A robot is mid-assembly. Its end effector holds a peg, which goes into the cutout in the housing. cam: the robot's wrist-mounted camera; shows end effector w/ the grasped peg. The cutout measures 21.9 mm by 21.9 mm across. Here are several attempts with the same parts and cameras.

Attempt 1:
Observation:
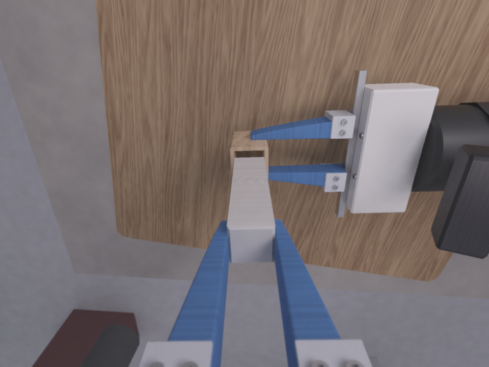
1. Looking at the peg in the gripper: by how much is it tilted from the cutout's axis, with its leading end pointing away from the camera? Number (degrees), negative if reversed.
0.0

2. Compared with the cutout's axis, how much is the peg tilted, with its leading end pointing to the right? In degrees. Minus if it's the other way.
0.0

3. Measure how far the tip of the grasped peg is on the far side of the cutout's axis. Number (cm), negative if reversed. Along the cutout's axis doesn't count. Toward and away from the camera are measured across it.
0.0

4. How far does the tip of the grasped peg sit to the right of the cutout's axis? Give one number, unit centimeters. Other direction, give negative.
0.0
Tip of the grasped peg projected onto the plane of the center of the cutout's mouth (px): (249, 164)
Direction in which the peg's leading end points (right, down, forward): [0.01, -0.44, 0.90]

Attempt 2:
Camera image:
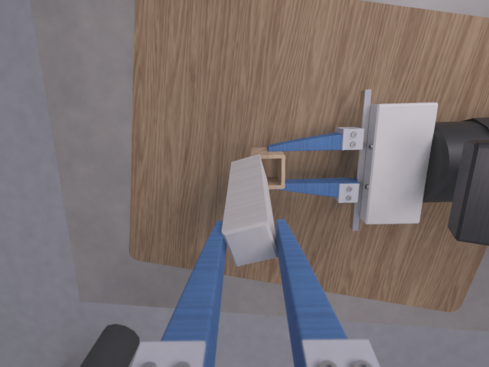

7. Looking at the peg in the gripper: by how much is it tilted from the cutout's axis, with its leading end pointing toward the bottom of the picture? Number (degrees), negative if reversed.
-10.7

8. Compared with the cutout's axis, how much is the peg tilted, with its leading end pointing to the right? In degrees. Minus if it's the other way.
-0.7

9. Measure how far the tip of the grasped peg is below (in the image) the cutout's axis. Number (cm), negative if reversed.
-0.7

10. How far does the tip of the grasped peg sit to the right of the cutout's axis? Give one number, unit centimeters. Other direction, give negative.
-1.4
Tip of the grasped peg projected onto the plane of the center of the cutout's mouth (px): (249, 164)
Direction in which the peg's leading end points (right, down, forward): [0.01, -0.44, 0.90]

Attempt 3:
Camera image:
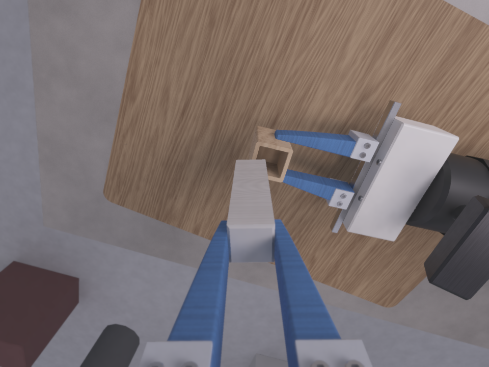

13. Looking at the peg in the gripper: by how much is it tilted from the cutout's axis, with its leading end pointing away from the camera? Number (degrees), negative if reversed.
+2.4

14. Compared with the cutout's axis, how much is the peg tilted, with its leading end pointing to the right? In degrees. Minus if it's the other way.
-0.7

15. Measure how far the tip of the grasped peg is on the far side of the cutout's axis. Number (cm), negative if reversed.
+0.1

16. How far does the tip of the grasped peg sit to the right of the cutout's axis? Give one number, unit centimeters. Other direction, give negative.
-1.5
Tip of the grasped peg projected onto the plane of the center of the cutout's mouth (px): (251, 165)
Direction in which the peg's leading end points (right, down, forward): [0.02, -0.42, 0.91]

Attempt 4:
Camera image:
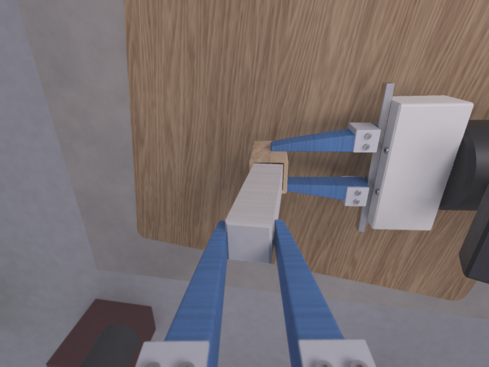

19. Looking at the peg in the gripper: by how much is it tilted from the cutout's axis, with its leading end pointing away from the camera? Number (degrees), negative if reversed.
+4.1

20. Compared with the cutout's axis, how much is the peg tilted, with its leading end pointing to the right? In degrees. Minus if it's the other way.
+5.5

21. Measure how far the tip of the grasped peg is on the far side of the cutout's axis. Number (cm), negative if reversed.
-0.3

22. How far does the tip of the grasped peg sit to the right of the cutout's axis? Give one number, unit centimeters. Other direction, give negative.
0.0
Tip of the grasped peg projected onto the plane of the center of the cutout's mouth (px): (268, 173)
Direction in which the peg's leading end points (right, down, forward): [0.19, -0.37, 0.91]

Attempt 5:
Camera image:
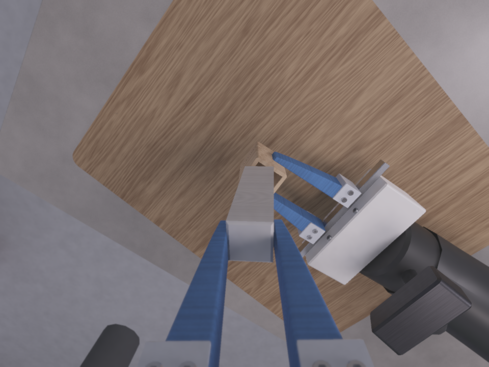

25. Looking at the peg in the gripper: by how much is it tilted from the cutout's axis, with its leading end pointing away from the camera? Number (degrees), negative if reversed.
+4.6

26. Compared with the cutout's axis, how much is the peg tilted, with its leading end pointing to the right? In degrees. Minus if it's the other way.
+3.7

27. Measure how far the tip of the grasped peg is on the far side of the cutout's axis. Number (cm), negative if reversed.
-0.6

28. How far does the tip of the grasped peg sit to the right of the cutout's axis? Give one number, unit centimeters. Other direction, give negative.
-0.2
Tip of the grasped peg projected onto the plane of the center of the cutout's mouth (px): (259, 173)
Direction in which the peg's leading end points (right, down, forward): [0.10, -0.35, 0.93]

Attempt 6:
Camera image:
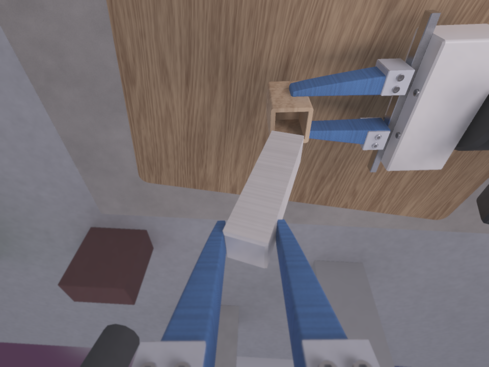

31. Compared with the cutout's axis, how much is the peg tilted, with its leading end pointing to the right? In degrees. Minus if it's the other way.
+19.0

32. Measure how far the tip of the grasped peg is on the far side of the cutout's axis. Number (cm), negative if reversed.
+0.2

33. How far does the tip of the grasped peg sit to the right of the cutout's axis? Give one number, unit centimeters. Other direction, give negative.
-0.5
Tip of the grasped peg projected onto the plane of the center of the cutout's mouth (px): (283, 130)
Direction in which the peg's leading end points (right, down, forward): [0.33, -0.67, 0.67]
